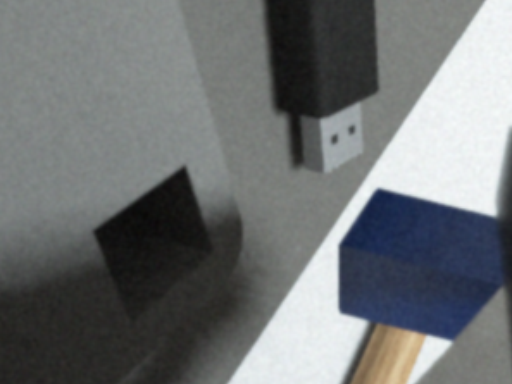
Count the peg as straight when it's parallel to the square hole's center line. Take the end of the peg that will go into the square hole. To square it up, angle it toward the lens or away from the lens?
Away from the lens
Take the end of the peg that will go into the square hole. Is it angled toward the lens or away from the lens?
Toward the lens
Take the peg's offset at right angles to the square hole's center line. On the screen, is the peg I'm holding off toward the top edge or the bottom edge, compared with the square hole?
top
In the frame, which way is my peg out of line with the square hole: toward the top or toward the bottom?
top
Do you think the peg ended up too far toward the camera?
No
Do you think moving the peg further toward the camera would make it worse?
No
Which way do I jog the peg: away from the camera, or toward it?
toward
